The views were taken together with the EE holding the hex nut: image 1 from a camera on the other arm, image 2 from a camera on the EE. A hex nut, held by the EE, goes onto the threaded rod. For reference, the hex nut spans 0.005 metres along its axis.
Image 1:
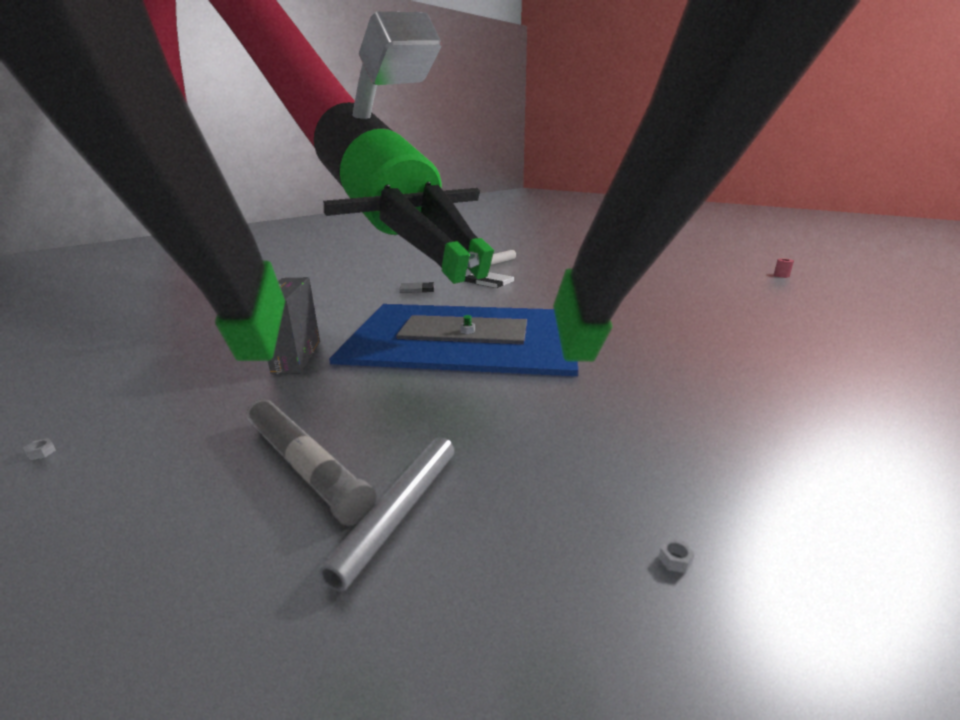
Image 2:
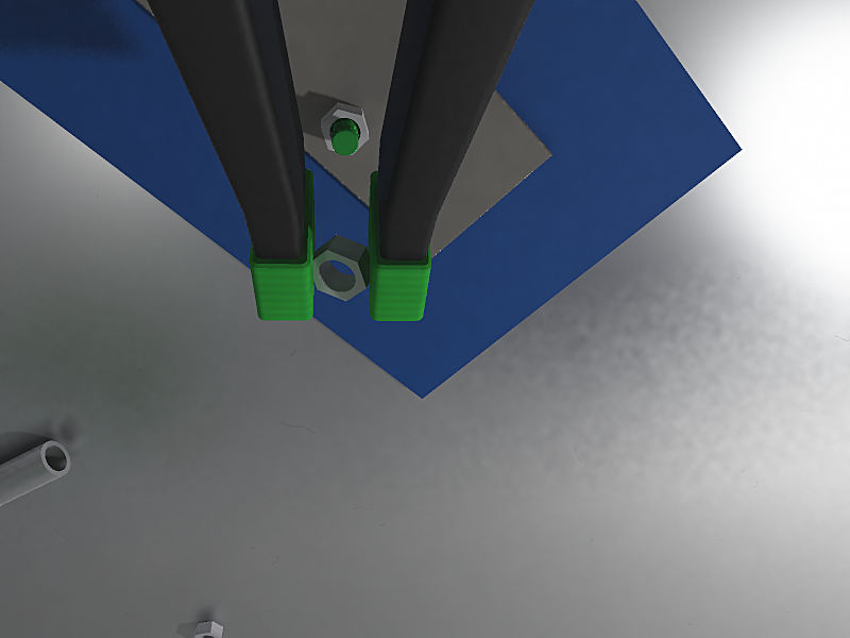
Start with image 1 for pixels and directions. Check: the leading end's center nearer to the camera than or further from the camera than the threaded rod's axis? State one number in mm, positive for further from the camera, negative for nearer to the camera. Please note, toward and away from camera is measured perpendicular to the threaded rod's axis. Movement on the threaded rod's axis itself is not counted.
-5.3
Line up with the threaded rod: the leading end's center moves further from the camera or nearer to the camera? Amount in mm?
5.3 mm further
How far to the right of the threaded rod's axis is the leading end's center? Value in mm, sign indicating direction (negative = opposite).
3.8
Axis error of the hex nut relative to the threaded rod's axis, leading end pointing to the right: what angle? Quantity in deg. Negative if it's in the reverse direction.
12
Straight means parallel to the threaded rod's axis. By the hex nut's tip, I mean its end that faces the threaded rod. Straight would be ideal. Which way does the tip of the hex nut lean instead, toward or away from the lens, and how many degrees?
Away from the lens, 18°
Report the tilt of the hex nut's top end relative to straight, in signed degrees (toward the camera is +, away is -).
+18°
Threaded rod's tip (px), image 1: [467, 316]
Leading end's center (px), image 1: [471, 263]
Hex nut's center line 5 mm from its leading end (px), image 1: [470, 256]
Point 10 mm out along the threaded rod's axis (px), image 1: [467, 302]
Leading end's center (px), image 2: [346, 259]
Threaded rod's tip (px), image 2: [345, 143]
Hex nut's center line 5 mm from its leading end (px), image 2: [337, 275]
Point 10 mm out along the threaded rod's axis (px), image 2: [345, 161]
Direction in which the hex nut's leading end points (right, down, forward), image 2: [0.25, -0.64, 0.73]
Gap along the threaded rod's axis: 39.1 mm
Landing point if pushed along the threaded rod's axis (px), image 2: [346, 171]
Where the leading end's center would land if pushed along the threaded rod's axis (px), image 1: [472, 318]
